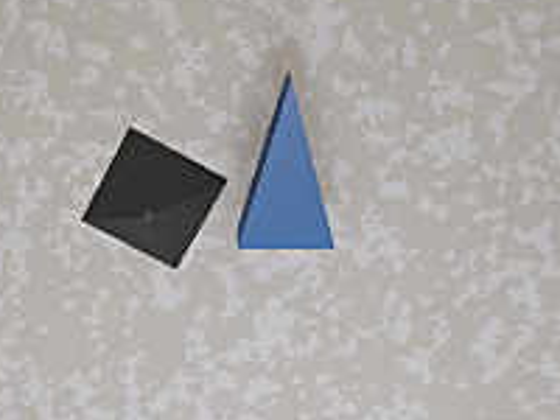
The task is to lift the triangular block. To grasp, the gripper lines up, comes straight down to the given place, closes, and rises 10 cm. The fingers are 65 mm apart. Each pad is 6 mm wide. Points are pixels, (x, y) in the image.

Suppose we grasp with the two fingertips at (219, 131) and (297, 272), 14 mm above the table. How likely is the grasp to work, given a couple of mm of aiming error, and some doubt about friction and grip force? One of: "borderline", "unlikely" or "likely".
borderline
